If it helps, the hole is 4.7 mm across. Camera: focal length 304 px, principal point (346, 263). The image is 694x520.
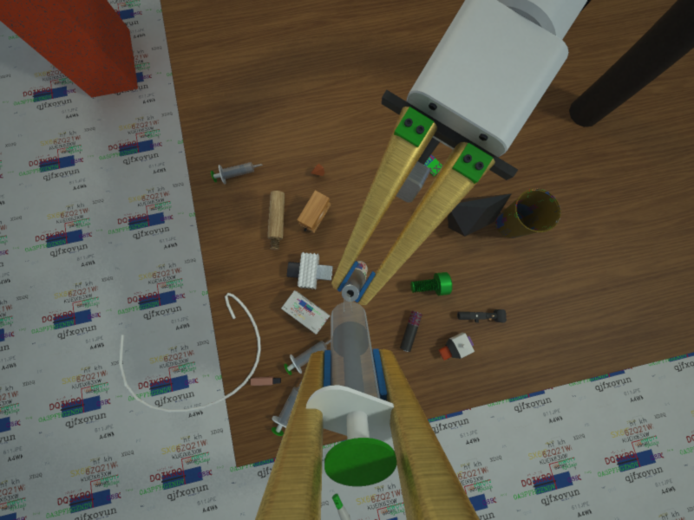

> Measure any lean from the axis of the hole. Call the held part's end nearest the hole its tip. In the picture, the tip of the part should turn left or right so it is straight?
right

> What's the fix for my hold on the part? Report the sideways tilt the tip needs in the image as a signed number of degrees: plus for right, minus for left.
7°

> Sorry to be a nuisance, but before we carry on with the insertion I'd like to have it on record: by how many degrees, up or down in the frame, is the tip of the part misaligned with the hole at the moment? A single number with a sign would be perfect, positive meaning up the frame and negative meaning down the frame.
+20°

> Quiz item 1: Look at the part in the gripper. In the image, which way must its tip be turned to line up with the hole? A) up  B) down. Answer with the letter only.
B

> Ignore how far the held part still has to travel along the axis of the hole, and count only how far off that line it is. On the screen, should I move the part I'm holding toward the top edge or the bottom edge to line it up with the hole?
bottom

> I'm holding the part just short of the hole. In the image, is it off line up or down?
up

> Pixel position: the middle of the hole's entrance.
(350, 293)

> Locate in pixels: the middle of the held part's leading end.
(346, 296)

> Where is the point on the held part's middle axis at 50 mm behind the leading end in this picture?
(352, 365)

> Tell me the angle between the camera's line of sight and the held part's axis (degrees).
33 degrees

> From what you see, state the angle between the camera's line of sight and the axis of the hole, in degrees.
13 degrees

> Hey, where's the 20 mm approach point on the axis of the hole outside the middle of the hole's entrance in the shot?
(347, 301)

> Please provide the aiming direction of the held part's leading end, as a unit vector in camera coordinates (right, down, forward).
[-0.04, -0.45, 0.89]

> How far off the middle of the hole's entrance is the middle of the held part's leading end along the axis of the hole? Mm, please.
Can't tell exactly when looking along the axis: probably 14 to 33 mm. A side view would settle it.

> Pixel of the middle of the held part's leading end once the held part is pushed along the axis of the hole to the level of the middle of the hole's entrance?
(350, 287)

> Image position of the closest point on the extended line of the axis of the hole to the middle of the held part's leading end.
(346, 303)
